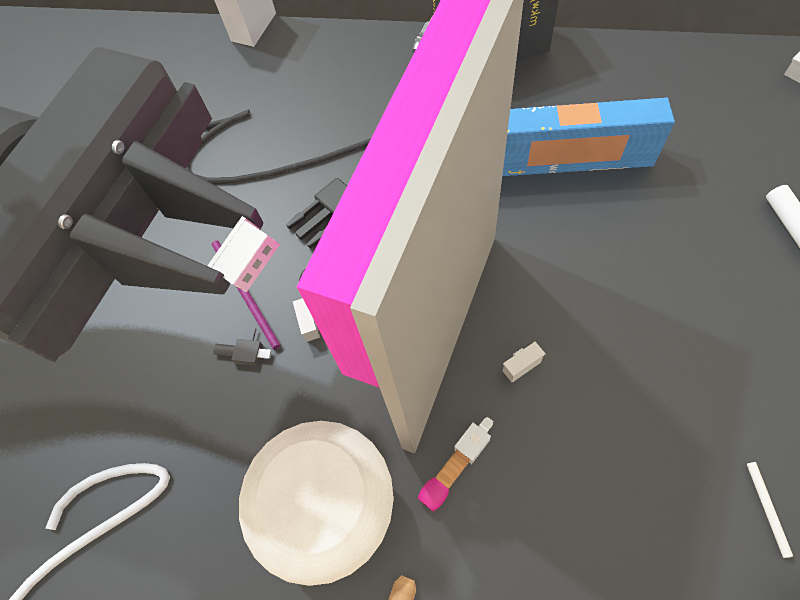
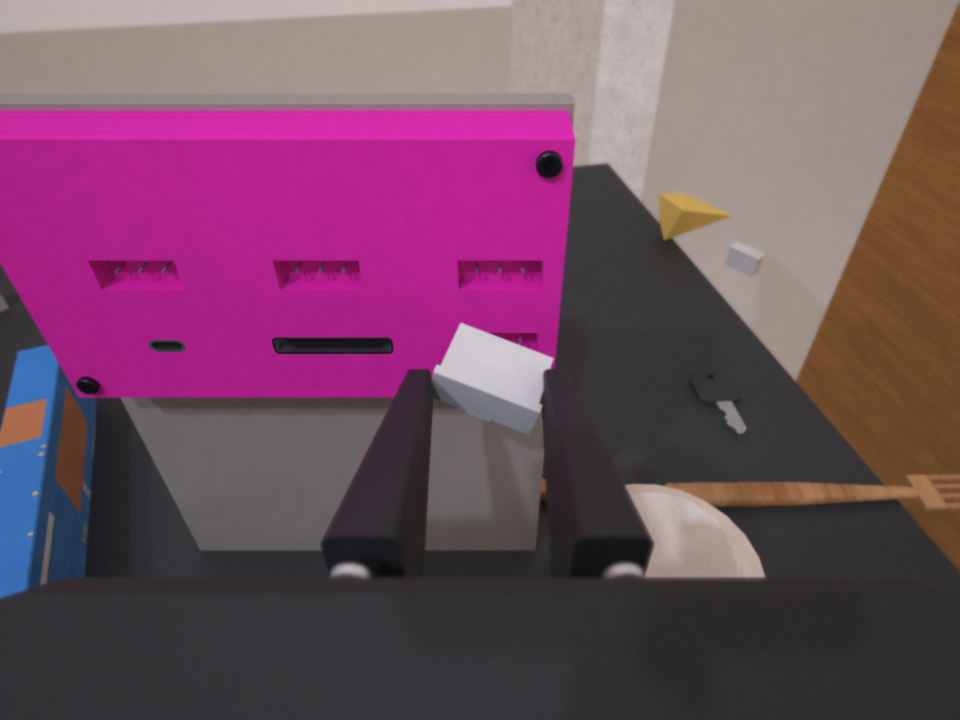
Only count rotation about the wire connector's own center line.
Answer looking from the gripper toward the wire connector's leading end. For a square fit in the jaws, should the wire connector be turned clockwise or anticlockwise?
Anticlockwise
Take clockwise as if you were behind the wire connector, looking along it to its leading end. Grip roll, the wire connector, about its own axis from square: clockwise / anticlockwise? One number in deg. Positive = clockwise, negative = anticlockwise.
+11.6
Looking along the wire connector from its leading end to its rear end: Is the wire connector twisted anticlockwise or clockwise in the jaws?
Anticlockwise
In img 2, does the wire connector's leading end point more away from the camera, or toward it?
Away
